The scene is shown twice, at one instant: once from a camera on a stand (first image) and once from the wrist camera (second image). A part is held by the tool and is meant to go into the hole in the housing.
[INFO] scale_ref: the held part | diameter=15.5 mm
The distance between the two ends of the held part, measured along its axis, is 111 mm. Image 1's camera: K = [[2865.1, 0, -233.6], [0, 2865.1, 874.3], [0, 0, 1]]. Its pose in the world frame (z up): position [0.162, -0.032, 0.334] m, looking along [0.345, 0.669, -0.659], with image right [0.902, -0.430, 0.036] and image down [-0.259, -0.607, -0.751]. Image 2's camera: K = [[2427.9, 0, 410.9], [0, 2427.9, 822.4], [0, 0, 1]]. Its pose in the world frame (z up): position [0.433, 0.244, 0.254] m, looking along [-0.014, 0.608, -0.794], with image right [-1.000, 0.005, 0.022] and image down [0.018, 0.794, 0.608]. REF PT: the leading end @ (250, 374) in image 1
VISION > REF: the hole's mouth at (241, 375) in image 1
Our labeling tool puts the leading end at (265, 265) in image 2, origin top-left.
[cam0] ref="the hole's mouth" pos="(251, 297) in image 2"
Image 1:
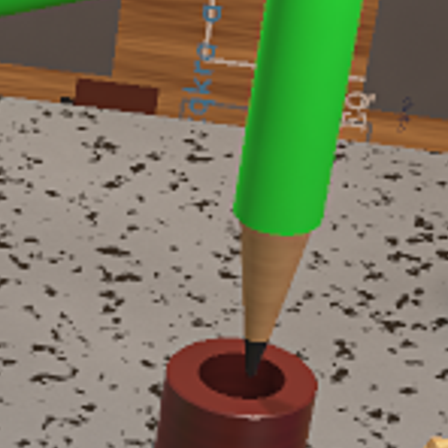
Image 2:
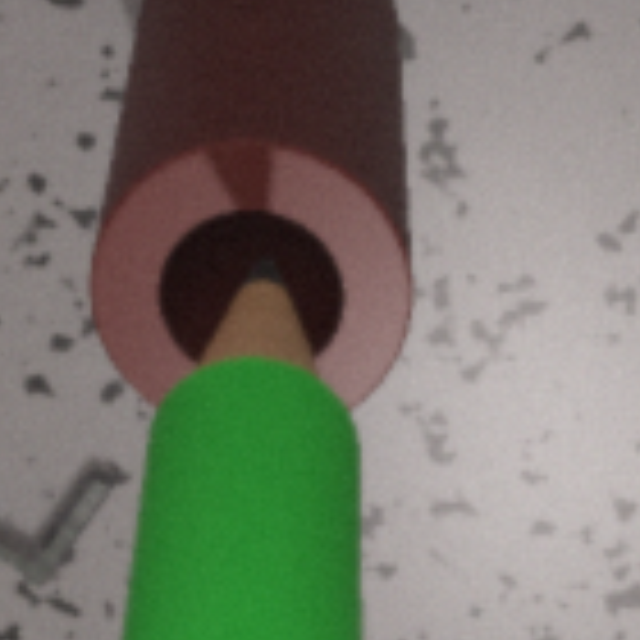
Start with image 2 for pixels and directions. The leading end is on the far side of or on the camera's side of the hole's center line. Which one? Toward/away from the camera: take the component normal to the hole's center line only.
camera's side
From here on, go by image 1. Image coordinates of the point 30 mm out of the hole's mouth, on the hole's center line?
(266, 227)
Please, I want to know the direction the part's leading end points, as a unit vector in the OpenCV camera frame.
[-0.04, 0.75, 0.66]
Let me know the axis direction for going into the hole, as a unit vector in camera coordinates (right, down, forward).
[-0.04, 0.75, 0.66]
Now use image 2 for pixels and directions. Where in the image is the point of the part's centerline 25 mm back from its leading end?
(256, 407)
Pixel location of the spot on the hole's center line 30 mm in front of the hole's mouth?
(239, 472)
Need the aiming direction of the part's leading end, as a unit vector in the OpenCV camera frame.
[-0.02, -0.61, 0.79]
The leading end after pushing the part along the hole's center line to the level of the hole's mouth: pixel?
(266, 250)
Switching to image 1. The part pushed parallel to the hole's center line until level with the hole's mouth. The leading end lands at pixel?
(247, 389)
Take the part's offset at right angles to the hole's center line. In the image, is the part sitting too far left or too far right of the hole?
Right
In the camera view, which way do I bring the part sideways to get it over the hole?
To the left
